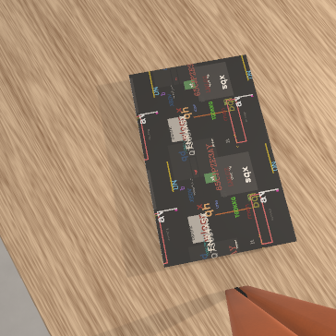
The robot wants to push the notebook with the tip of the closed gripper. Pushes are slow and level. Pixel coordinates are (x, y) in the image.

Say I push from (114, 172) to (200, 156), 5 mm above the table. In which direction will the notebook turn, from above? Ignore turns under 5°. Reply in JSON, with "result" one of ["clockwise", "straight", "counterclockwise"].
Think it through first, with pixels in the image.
In the image, it goes mostly right.
The center of mass is at (206, 155).
The push's line passes through the center of mass.
Pushing right, through the center of mass, slides it with almost no turn.
Answer: {"result": "straight"}
